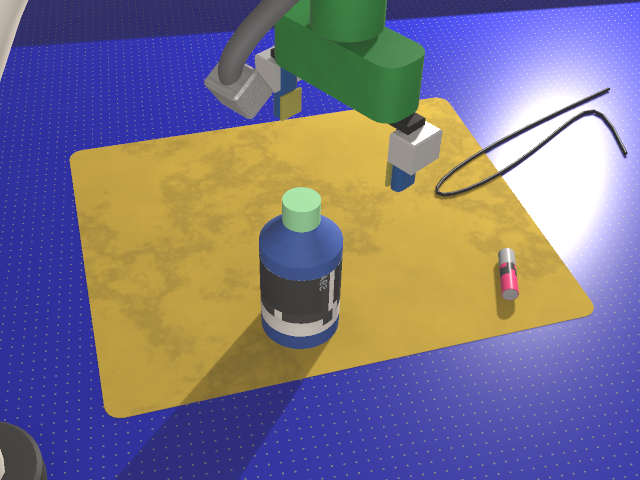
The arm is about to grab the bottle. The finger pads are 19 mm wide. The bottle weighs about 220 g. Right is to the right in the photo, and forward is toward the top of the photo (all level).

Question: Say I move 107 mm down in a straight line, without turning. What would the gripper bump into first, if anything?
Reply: The bottle
